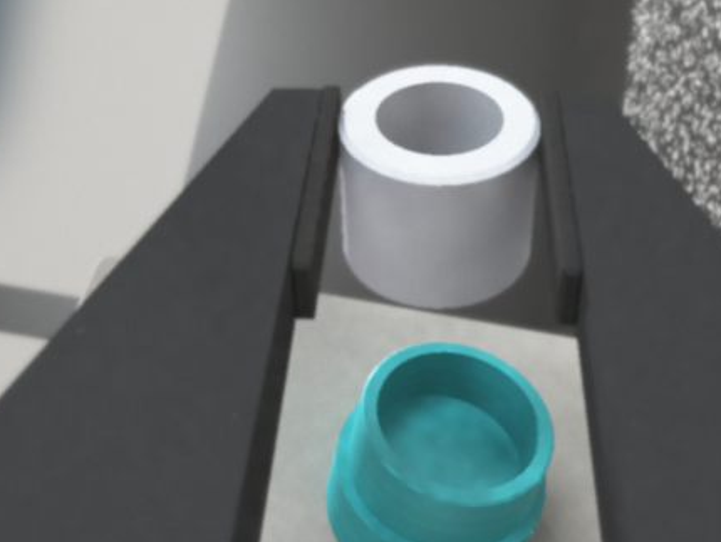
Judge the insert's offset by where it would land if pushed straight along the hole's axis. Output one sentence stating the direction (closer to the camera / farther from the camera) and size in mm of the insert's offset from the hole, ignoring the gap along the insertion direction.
The insert is 3.6 mm closer to the camera.
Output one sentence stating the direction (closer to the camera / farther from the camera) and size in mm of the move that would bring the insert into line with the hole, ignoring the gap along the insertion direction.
Move it 3.6 mm farther from the camera.
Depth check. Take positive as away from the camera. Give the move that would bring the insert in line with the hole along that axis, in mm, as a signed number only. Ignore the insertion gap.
+3.6
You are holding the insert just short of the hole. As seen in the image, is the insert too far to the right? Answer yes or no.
No
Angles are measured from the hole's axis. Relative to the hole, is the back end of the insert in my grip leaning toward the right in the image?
No
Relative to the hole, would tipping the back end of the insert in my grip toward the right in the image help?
Yes
